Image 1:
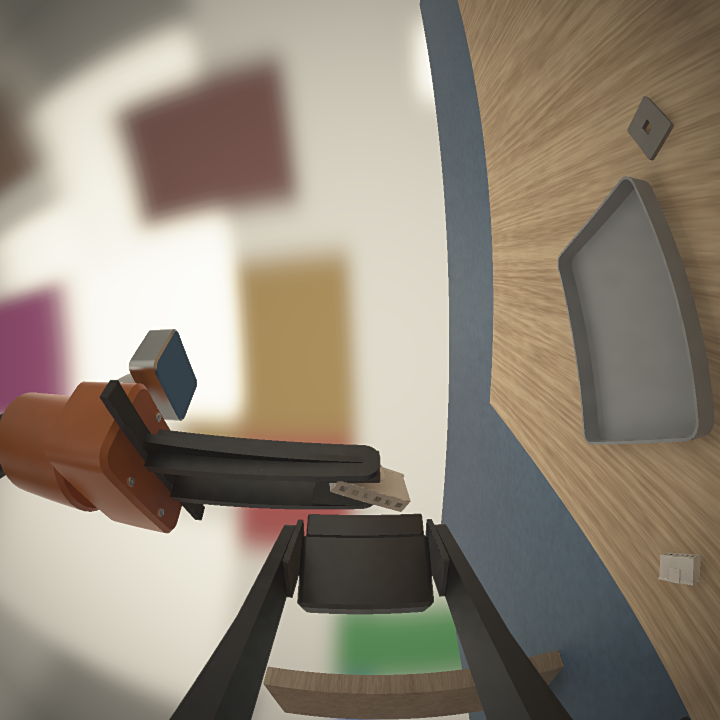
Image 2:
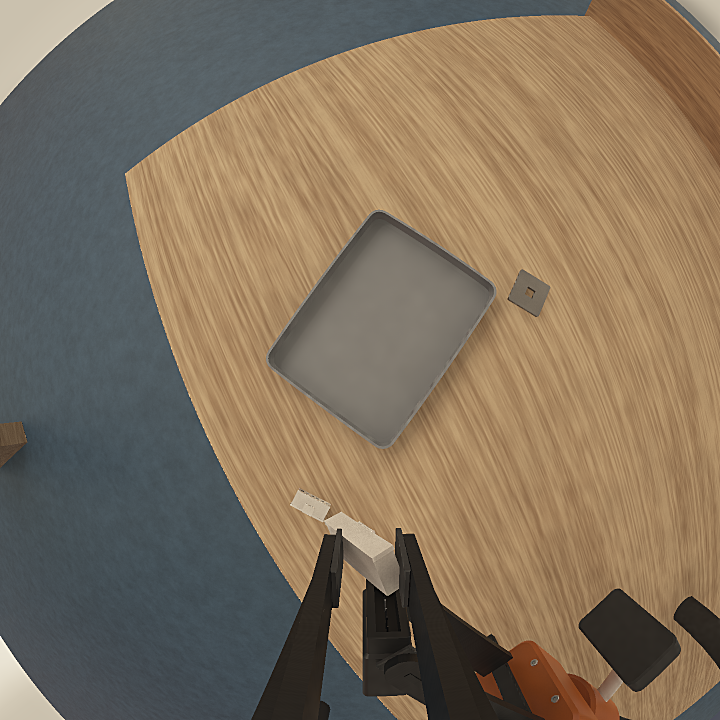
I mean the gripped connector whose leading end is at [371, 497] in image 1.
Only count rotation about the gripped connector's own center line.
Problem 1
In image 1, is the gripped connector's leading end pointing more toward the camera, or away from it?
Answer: toward

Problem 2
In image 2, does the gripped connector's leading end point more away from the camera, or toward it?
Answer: away

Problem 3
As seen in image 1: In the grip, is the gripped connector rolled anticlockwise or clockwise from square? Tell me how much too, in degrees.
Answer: clockwise, 31°
